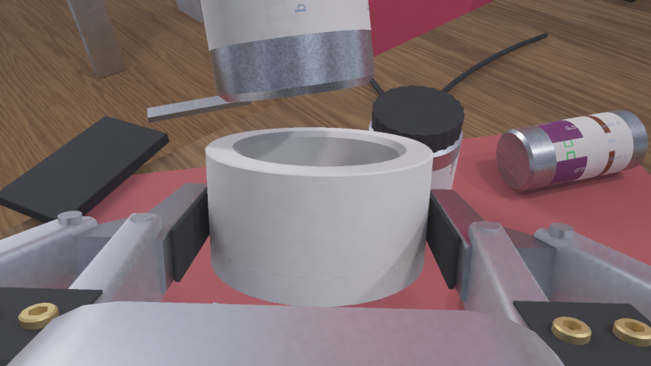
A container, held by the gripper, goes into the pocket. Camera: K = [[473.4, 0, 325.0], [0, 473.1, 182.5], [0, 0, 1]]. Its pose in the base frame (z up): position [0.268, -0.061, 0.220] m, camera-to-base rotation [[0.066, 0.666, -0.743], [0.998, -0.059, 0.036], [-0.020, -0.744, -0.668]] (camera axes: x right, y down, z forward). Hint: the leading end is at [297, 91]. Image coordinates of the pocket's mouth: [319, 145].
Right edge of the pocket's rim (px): [398, 146]
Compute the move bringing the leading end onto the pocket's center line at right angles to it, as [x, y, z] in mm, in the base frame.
[3.1, 6.0, 1.0]
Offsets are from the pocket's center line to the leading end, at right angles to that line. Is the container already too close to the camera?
No
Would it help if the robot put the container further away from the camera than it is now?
No
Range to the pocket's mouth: 12.7 cm
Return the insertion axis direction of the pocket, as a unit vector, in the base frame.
[0.43, -0.07, -0.90]
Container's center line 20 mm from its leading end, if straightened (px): [298, 11]
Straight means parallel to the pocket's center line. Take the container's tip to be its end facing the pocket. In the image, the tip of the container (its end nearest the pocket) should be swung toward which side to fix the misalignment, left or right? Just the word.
left
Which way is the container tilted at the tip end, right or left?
Right
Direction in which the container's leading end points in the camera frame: [0.12, 0.96, 0.24]
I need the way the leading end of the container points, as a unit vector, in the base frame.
[0.47, 0.08, -0.88]
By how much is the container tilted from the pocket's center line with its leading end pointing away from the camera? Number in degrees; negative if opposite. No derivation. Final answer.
-2
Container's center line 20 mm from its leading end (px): [286, 12]
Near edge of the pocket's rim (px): [321, 164]
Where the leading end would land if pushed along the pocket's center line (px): [297, 142]
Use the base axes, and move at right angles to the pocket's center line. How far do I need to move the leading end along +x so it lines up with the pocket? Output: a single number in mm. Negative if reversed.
+3.1
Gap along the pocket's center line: 13.8 mm
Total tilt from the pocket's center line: 9°
